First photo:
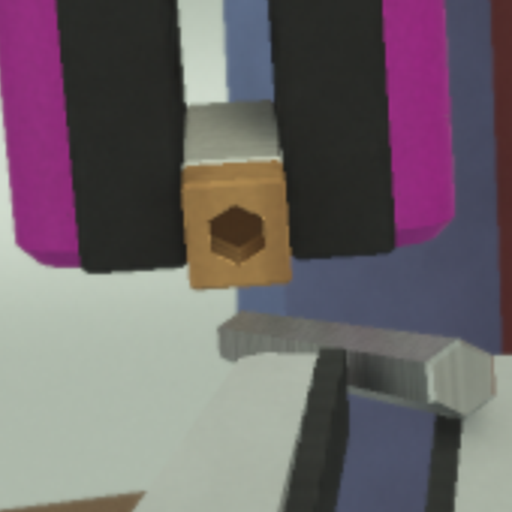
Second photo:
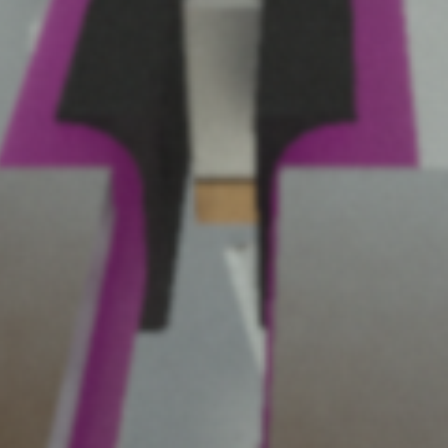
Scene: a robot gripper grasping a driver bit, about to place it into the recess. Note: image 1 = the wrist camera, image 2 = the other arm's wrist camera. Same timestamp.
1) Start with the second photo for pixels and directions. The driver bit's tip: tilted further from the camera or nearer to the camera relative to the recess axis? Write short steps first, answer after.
Tip at x=238, y=238
10 mm back along its center line: x=259, y=308
If it were straight, that would be at x=241, y=296
The difference has a component of 17.2 px nearer to the camera
At about 6.58 px/mm, that's 17.2 / 6.58 = 2.6 mm
Its rear end leans asin(2.6 / 10) = 15° that way, so its tip points further from the camera
So: Further
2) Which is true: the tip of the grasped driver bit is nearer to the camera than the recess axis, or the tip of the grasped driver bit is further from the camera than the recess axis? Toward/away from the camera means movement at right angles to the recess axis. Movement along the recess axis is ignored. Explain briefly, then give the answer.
The second photo: tip at x=238, y=238, recess at x=234, y=197
The first photo: tip at x=242, y=339, recess at x=237, y=235
Let g be the gap along the axis, d the offset away from the second photo's camera, and s the offset to the right in the second photo
s ≈ 0.4 mm
In the second photo it looks 4.8 mm out along the axis: 0.7 g - 0.71 d = 4.8
In the first photo it looks 7.8 mm out along the axis: 0.26 g + 0.96 d + 0.05 s = 7.8
Solving: g = 11.8 mm, d = 4.9 mm
So: Further
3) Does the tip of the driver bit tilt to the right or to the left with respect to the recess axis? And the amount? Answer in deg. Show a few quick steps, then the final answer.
Tip at x=238, y=238
10 mm back along its center line: x=259, y=308
If it were straight, that would be at x=241, y=296
The difference has a component of 17.8 px to the right
At about 8.06 px/mm, that's 17.8 / 8.06 = 2.2 mm
Its rear end leans asin(2.2 / 10) = 13° that way, so its tip points to the left
So: 13° left
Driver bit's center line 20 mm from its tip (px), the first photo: x=314, y=352
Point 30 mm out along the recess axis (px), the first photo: x=242, y=353
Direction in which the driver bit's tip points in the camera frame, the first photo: [-0.37, -0.04, 0.93]
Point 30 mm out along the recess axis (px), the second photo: x=241, y=373
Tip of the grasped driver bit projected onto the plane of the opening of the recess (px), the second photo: x=236, y=166
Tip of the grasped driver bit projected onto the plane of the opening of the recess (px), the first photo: x=240, y=294
